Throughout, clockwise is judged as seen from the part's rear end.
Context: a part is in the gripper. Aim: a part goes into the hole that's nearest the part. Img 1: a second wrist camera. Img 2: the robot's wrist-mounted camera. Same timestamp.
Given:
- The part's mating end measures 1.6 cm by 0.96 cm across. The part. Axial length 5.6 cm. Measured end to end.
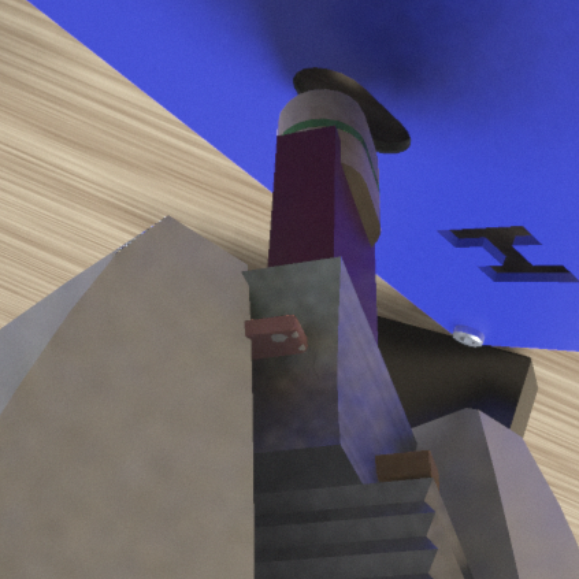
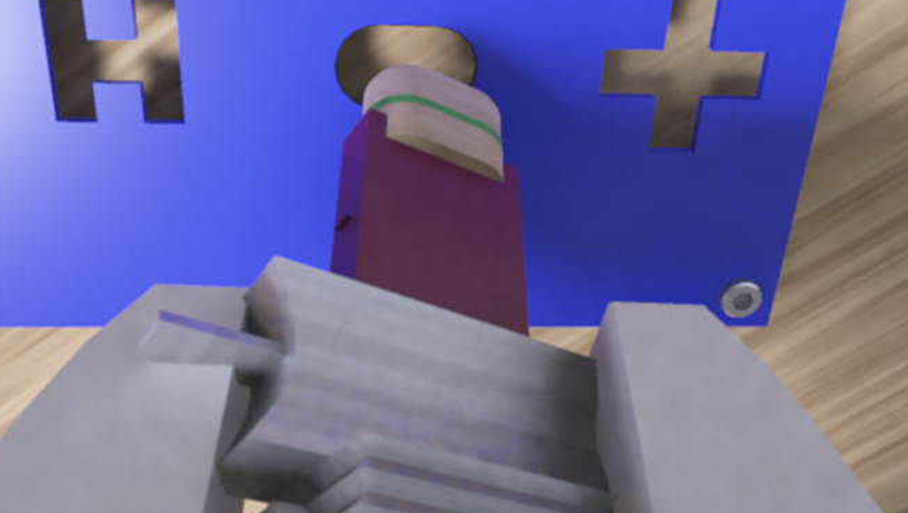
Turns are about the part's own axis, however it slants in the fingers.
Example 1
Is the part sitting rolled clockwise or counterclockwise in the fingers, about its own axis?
Clockwise
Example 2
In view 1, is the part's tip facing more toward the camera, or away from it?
Away
